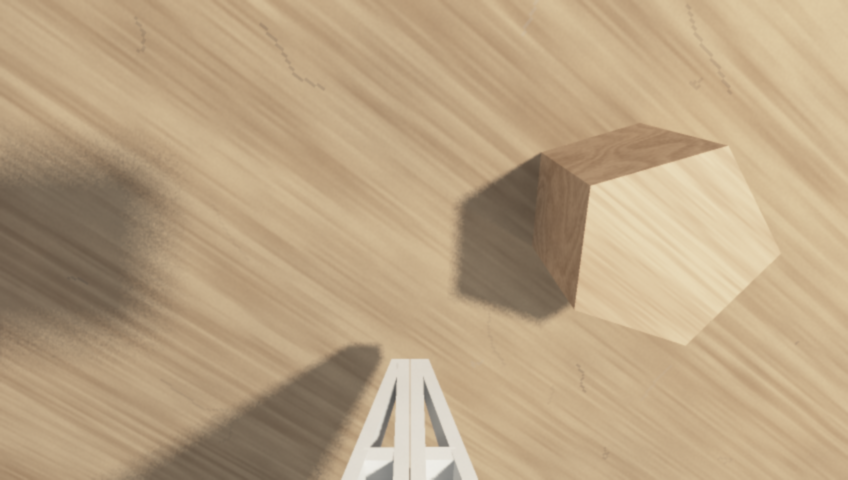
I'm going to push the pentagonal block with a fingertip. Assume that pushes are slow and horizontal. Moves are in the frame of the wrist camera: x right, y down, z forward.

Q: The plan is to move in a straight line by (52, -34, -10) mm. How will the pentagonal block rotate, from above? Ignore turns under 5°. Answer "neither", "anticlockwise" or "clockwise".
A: neither

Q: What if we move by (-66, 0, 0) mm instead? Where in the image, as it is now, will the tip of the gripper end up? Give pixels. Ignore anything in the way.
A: (142, 366)
